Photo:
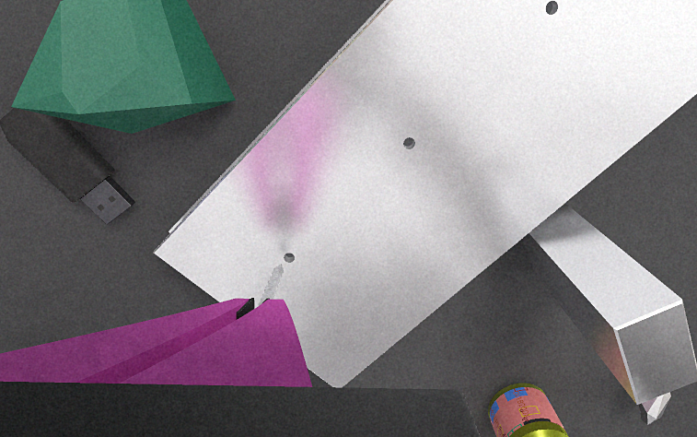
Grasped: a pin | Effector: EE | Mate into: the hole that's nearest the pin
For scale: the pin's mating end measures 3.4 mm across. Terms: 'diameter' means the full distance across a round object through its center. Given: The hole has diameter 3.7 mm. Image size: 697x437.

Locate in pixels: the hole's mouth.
(289, 257)
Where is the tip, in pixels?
(281, 264)
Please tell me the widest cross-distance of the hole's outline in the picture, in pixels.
11
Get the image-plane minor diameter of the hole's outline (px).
10
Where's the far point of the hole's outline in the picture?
(288, 262)
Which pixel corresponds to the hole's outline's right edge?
(294, 258)
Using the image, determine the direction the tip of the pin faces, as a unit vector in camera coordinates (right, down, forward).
[0.01, -0.43, 0.90]
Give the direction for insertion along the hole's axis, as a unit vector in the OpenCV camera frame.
[-0.08, -0.43, 0.90]
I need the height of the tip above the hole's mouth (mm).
4
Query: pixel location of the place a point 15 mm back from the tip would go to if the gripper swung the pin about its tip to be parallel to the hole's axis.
(276, 286)
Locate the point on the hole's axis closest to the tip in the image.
(288, 263)
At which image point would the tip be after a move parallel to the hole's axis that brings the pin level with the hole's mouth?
(282, 258)
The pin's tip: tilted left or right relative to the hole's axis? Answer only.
Right
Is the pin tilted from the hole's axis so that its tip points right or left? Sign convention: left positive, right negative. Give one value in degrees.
-5
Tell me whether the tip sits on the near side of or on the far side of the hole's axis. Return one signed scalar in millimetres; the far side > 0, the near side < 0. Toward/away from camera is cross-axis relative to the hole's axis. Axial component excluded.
1
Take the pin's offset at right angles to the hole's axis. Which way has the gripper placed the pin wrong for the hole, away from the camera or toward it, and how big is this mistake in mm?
Away from the camera, 1 mm.
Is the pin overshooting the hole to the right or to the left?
left
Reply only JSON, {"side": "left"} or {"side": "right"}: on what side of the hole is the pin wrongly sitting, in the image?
{"side": "left"}
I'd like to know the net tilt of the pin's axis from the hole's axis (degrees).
5
